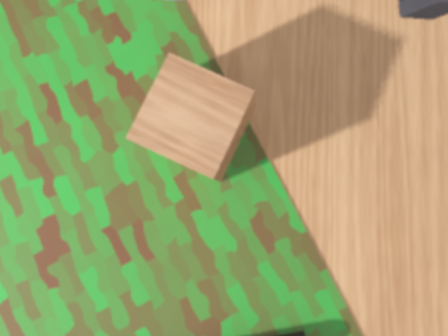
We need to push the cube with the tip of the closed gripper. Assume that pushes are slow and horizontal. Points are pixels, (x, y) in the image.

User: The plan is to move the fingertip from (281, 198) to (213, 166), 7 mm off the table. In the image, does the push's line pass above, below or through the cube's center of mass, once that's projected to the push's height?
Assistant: Below it

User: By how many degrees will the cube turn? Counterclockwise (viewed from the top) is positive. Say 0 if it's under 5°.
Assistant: -17
